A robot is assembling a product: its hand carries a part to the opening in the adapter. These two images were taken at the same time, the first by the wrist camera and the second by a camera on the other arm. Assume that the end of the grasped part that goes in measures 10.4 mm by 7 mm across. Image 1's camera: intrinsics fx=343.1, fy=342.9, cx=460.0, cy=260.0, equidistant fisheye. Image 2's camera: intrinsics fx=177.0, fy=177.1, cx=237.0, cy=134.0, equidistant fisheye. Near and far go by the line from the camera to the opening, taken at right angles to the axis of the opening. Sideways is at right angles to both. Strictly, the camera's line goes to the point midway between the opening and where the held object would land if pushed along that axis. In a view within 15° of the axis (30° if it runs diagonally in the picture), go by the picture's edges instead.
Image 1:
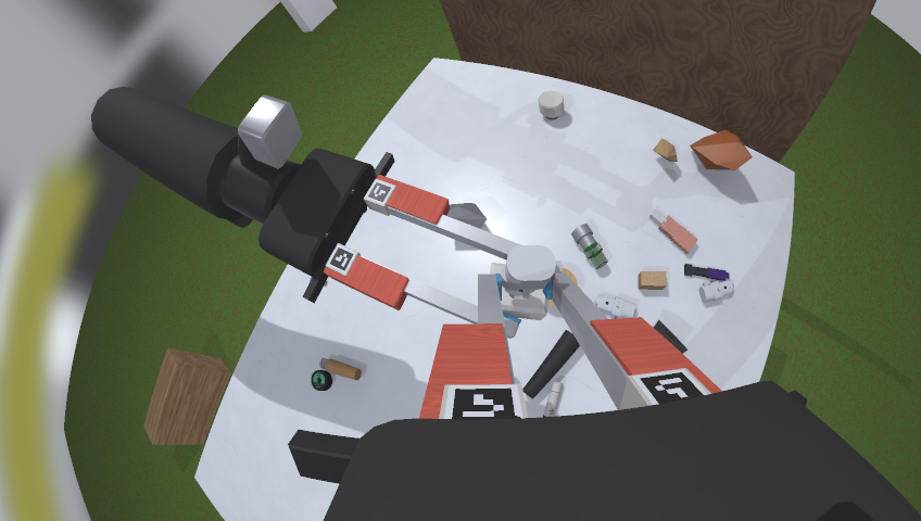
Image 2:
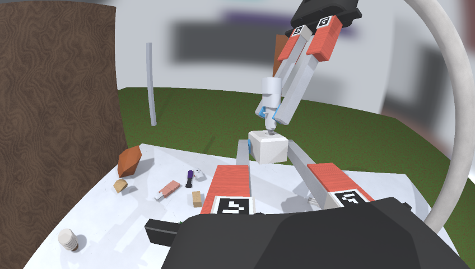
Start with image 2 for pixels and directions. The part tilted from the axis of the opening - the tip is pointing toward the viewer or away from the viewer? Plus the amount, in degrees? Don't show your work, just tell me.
0°
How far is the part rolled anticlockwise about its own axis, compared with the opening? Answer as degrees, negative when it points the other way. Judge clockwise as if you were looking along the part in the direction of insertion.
8
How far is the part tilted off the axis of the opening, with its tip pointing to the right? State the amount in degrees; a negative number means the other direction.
-1
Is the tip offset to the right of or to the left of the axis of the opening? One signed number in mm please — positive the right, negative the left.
0
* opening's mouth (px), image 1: (518,292)
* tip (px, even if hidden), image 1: (519,291)
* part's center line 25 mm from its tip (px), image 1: (524,279)
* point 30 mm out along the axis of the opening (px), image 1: (525,276)
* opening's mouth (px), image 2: (270,133)
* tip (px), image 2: (270,131)
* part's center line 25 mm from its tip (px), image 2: (271,105)
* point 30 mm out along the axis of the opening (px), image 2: (271,102)
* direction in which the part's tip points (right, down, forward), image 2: [-0.01, 0.97, 0.24]
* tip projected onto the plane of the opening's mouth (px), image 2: (270,133)
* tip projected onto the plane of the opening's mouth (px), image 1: (518,291)
